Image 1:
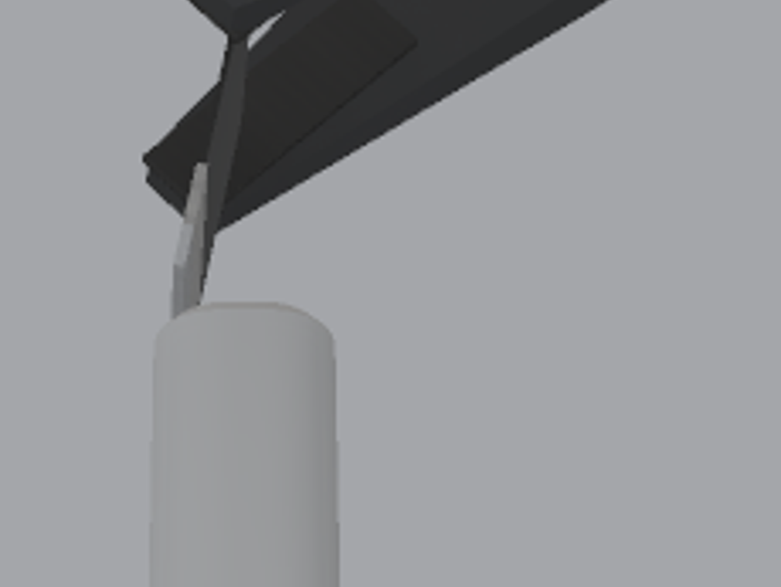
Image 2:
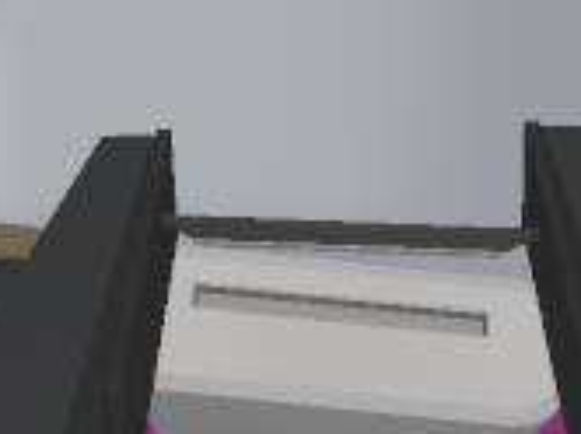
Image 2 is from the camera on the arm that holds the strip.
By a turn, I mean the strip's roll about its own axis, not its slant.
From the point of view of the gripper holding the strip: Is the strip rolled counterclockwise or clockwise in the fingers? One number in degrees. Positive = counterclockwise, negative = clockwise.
-3
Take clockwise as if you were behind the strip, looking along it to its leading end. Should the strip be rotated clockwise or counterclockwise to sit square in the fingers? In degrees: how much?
Counterclockwise, 3°
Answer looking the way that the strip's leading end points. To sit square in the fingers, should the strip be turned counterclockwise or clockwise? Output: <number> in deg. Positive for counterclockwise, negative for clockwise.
3
